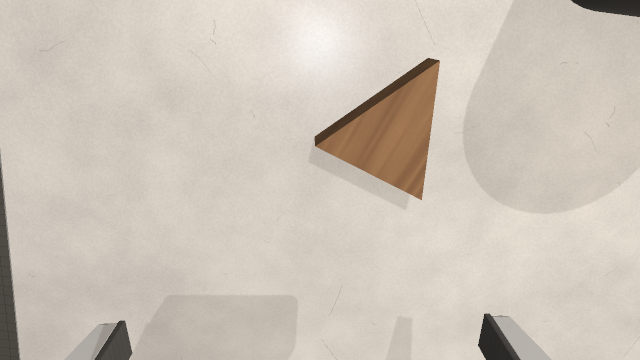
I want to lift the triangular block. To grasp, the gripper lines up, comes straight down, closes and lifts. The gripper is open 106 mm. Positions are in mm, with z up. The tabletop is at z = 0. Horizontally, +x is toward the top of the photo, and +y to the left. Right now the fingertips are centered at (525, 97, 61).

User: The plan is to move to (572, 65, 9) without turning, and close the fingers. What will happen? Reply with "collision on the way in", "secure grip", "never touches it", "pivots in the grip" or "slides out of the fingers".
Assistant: secure grip

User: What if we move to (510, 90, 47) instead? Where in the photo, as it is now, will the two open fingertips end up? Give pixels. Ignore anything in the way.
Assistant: (176, 338) and (477, 332)

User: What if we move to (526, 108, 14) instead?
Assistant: (151, 249) and (407, 246)

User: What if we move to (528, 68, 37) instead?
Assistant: (239, 275) and (530, 270)

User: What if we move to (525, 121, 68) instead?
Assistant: (32, 357) and (409, 348)

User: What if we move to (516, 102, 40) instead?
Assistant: (144, 311) and (438, 306)
